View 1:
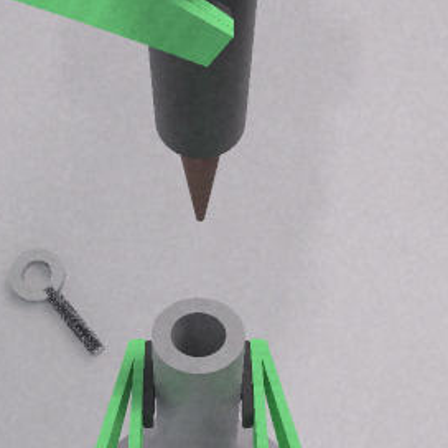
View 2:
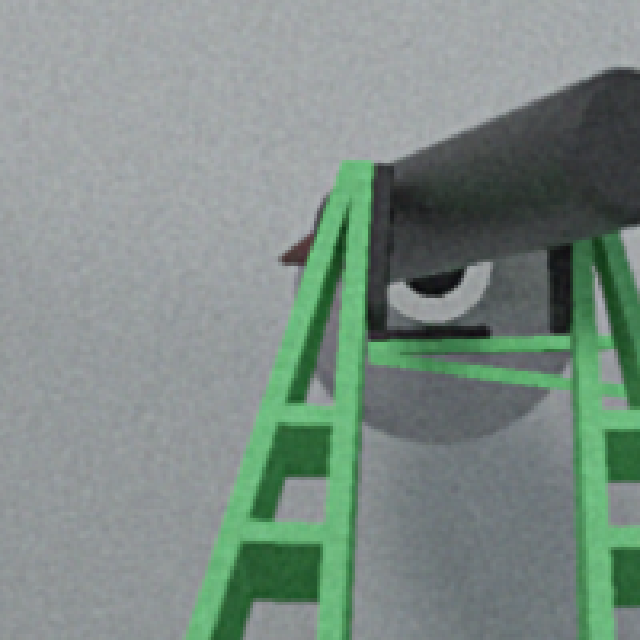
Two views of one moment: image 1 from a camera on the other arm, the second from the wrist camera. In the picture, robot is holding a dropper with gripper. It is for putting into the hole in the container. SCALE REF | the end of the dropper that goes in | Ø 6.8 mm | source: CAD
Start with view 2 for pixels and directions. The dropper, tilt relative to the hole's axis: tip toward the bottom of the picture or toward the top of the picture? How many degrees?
0.1 degrees down

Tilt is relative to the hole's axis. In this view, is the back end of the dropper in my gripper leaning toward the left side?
No

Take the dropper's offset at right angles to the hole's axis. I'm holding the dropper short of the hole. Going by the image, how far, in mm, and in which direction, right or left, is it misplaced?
17.3 mm, left

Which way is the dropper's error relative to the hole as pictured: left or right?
Left
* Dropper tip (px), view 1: (200, 217)
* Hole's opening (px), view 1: (198, 334)
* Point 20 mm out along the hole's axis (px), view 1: (199, 241)
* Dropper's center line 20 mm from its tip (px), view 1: (200, 158)
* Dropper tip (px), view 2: (284, 259)
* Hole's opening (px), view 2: (433, 264)
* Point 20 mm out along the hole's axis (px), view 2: (430, 247)
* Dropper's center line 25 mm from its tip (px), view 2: (349, 238)
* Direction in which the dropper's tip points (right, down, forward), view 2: [-0.37, 0.18, 0.91]
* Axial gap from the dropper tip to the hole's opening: 6.9 mm
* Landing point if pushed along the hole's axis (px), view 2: (290, 264)
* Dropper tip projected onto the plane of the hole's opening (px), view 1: (199, 247)

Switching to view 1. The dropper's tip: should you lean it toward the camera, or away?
toward
